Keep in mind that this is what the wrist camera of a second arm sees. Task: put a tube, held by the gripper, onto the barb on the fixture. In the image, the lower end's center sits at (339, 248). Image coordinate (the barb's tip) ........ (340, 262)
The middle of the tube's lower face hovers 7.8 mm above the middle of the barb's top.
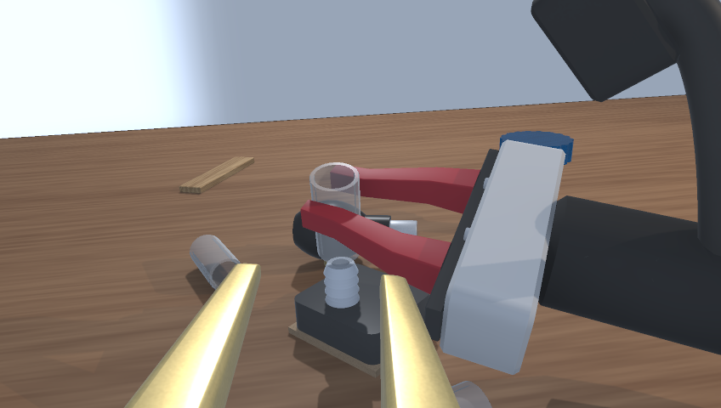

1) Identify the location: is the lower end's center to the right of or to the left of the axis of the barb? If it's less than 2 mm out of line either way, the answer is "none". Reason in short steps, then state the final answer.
Lower end at (339, 248), barb at (340, 262)
Gap along the axis ≈ 7.8 mm
Pushed straight on, it lands at (340, 263)
Its miss has a component of 0.1 px to the left
Scale that way ≈ 2.03 px/mm
Offset = 0.1 / 2.03 = 0.0 mm
Answer: none
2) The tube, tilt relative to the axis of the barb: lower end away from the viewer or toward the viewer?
Away
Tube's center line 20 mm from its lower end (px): (337, 217)
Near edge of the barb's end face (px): (340, 269)
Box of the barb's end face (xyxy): [326, 256, 354, 269]
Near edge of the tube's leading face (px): (340, 264)
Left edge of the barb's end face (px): (326, 263)
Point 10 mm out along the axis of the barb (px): (339, 244)
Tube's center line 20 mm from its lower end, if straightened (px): (337, 210)
